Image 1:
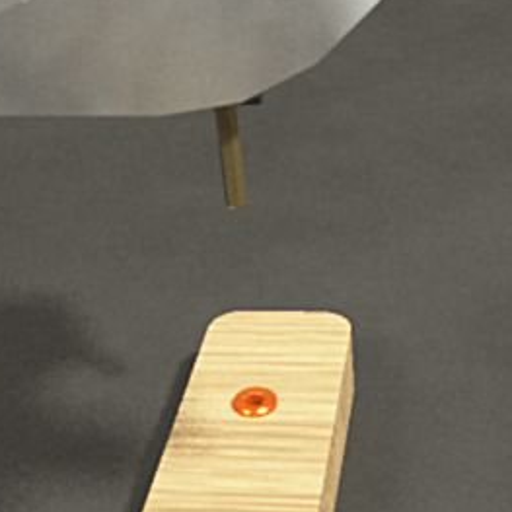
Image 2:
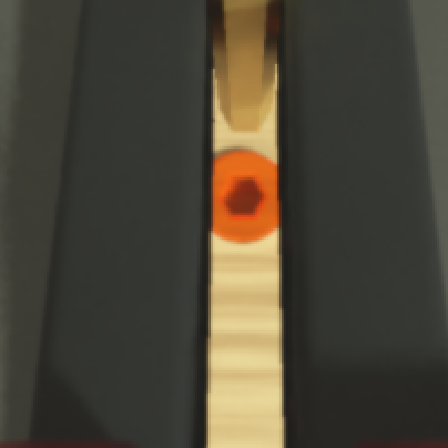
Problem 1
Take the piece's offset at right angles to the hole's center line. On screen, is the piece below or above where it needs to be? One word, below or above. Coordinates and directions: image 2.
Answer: above
